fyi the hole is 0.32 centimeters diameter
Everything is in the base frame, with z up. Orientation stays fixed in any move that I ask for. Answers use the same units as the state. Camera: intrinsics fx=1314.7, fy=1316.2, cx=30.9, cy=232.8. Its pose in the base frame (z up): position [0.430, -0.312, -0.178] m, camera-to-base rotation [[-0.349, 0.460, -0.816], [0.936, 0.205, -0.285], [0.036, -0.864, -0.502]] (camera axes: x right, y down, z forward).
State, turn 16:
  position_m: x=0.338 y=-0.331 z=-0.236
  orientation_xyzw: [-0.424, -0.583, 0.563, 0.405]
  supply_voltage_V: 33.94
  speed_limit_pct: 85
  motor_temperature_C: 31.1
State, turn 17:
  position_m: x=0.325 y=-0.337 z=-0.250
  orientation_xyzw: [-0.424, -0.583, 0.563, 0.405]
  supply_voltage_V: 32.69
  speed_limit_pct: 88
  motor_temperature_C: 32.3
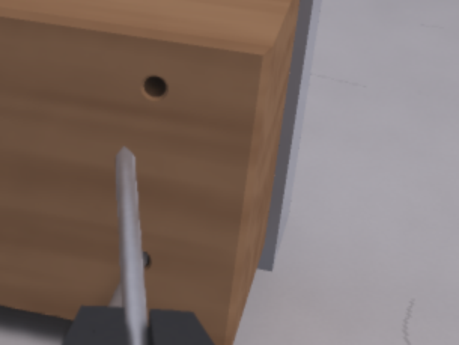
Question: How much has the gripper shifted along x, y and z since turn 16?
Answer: x=-0.013 y=-0.006 z=-0.014
